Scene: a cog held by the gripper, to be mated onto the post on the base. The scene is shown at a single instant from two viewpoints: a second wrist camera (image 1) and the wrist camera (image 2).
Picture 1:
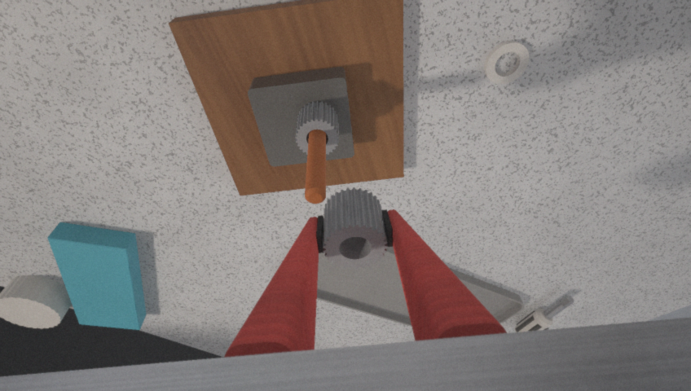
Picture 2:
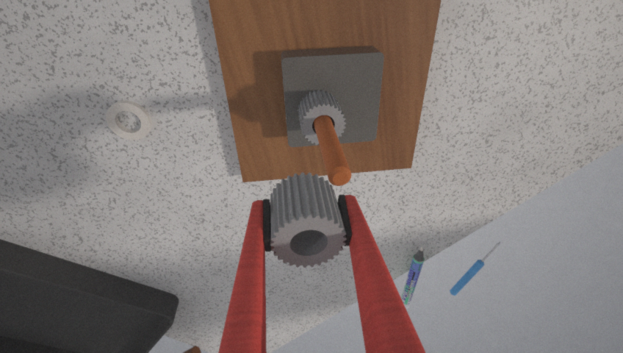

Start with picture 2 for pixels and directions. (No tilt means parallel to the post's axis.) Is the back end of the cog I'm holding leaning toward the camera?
No.
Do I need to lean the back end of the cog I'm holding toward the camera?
Yes.
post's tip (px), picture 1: (315, 198)
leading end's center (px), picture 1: (352, 210)
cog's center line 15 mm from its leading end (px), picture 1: (354, 236)
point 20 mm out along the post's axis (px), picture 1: (314, 232)
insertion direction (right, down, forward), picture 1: [-0.04, -0.65, 0.75]
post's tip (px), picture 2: (340, 178)
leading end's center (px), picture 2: (302, 198)
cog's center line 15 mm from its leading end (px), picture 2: (306, 228)
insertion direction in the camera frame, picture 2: [-0.11, -0.56, 0.82]
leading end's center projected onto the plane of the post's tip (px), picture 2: (300, 182)
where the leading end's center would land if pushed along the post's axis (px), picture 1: (351, 194)
